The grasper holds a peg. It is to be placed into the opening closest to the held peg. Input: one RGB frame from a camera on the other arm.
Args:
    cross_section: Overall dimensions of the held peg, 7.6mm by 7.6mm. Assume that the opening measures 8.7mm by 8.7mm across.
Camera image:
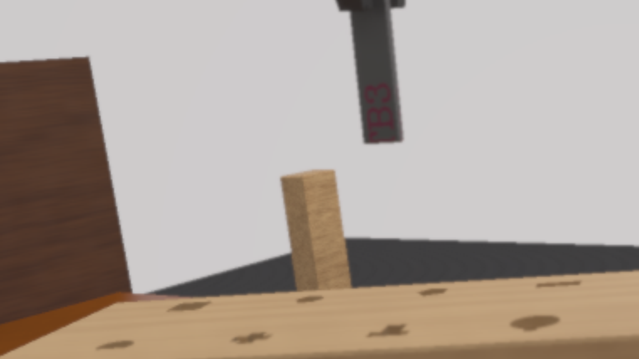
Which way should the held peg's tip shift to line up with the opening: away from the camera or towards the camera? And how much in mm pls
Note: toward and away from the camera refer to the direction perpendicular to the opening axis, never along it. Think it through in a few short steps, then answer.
Lower end at (389, 142), opening at (391, 330)
Gap along the axis ≈ 38.9 mm
Pushed straight in, it lands at (412, 328)
Its miss has a component of 1.5 px towards the camera
Scale that way ≈ 1.16 px/mm
Offset = 1.5 / 1.16 = 1.3 mm
Answer: 1.3 mm away
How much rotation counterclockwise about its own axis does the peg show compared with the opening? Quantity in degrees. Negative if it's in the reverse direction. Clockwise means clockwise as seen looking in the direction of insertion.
-6
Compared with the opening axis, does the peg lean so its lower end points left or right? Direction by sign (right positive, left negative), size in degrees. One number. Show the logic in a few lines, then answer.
Lower end at (389, 142)
20 mm back along its center line: (378, 40)
If it were straight, that would be at (376, 41)
The difference has a component of 2.6 px right
At about 5.18 px/mm, that's 2.6 / 5.18 = 0.5 mm
Its tail end leans asin(0.5 / 20) = 1° that way, so its lower end points left
Answer: -1
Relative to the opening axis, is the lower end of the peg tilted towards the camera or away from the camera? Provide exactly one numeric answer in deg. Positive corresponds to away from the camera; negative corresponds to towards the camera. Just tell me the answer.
-2
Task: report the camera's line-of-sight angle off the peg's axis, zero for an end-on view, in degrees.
88
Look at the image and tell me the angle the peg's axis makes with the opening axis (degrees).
3
